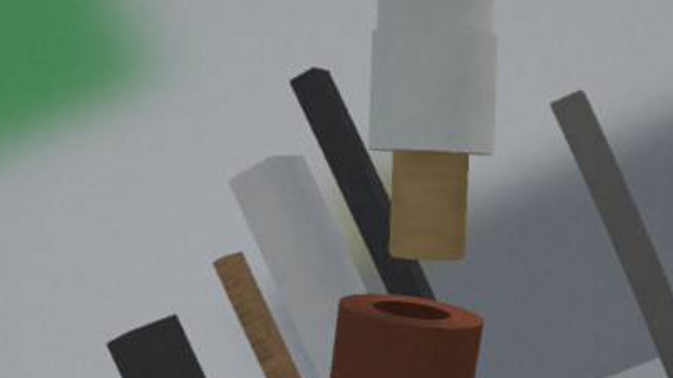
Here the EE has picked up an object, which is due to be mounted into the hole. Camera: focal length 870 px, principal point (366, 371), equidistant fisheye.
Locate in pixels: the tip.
(426, 256)

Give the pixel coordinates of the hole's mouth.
(411, 309)

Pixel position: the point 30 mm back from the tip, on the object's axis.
(434, 42)

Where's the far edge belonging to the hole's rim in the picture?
(412, 302)

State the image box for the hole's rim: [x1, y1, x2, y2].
[372, 300, 450, 319]

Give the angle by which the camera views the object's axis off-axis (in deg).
85°

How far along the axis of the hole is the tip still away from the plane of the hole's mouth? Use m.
0.008 m

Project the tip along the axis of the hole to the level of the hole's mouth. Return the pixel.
(418, 314)

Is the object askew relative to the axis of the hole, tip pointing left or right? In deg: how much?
Right, 6°

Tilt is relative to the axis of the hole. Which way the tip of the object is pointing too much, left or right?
It points too much to the right.

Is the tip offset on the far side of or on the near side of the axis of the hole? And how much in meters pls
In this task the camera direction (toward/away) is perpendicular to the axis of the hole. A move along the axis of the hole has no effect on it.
Near side, 0.002 m

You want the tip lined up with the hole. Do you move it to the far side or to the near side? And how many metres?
Far side, 0.002 m
